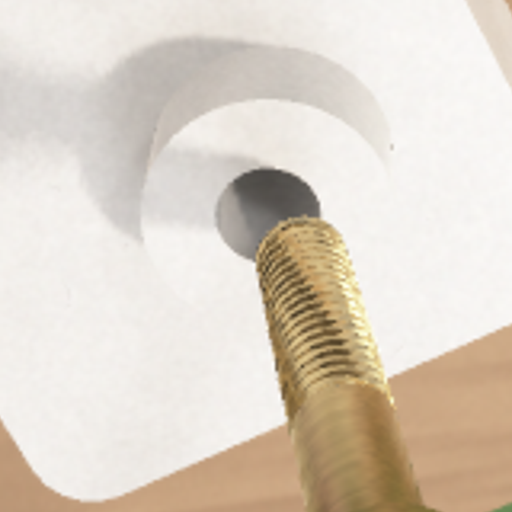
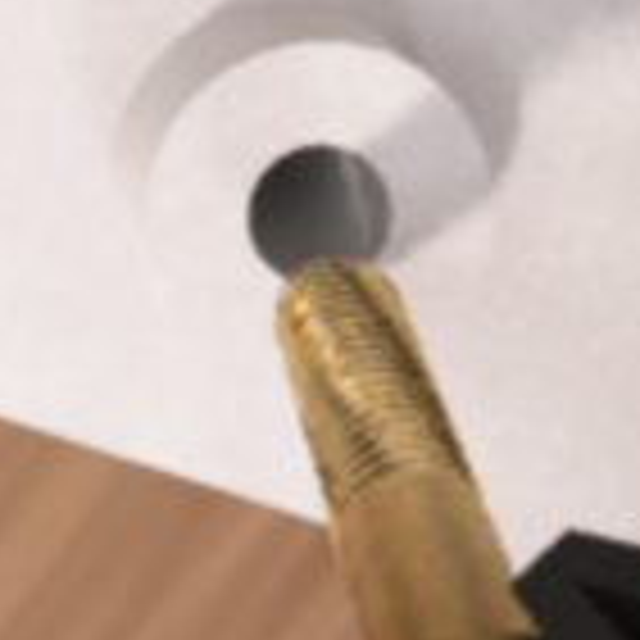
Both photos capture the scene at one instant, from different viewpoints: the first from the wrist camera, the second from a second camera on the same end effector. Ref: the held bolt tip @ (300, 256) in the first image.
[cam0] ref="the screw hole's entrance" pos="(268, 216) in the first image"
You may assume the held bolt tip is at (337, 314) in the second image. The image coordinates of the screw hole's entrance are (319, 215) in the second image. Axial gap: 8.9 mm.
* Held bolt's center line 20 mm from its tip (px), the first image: (337, 401)
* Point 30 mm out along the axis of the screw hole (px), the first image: (250, 429)
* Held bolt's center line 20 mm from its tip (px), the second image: (403, 502)
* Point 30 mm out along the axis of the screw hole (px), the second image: (483, 411)
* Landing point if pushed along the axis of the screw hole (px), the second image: (298, 263)
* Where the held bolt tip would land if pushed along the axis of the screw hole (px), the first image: (303, 202)
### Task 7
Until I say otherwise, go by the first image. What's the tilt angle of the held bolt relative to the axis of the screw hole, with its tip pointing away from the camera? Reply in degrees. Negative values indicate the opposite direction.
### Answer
1
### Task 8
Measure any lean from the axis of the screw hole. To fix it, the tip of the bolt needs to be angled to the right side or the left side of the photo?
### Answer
It needs to be angled to the right side.
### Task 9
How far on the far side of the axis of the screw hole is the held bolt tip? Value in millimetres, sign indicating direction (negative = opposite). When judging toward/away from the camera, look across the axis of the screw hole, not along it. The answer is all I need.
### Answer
-1.5
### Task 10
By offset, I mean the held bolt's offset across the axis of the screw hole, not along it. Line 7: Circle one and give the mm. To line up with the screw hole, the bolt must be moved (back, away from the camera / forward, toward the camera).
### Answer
Back, away from the camera, 1.5 mm
